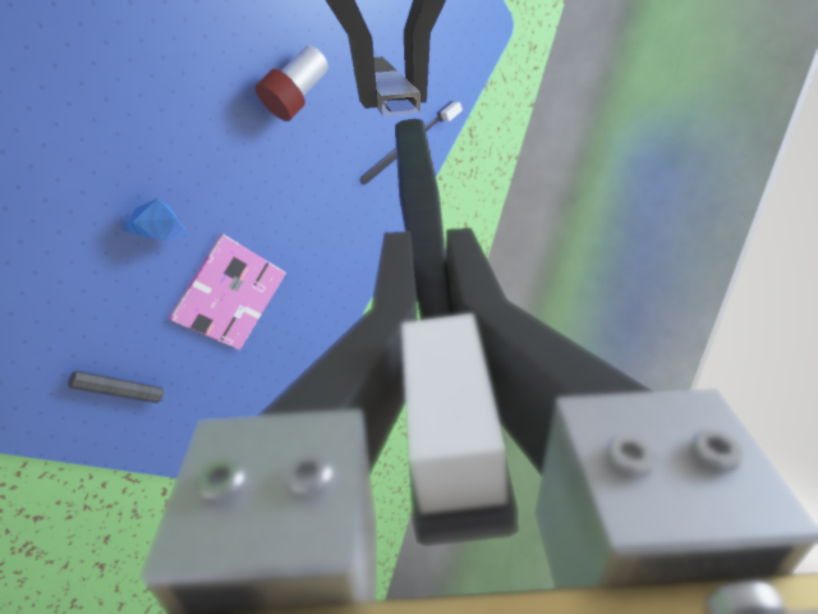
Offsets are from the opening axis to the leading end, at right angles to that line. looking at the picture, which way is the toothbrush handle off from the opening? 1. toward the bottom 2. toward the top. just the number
1
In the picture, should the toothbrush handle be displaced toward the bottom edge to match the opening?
No
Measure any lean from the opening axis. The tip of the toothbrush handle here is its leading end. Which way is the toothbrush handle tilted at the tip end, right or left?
Right
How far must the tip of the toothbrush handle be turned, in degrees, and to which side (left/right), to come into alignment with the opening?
11 degrees, left
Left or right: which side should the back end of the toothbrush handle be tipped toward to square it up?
Right
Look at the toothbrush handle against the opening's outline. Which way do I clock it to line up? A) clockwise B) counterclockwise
A
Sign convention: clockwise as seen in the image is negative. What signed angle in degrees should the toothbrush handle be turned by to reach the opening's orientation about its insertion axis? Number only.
-6
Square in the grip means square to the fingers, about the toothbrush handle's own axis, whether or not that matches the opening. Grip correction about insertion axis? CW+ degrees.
+5°
